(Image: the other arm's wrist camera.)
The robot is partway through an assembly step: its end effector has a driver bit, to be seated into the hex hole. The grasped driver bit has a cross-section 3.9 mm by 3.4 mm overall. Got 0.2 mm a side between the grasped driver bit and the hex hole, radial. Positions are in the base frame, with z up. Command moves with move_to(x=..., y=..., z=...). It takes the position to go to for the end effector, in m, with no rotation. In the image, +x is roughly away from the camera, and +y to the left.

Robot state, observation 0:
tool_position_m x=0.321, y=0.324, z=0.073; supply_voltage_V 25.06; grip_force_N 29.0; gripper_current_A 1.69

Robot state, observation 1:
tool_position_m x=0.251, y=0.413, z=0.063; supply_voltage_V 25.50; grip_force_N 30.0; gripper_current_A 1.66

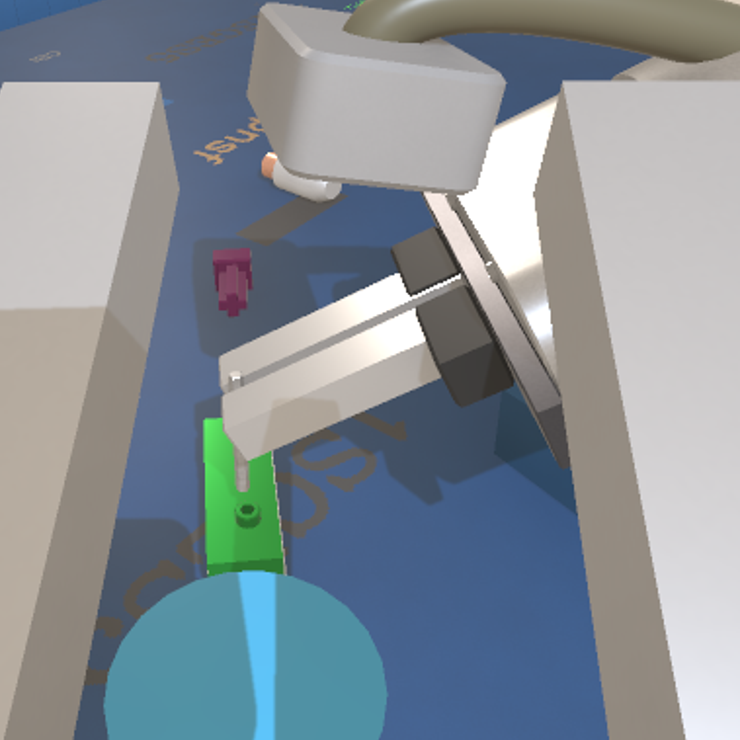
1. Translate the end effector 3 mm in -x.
move_to(x=0.248, y=0.413, z=0.063)

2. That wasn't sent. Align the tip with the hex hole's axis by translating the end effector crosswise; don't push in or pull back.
move_to(x=0.252, y=0.412, z=0.063)
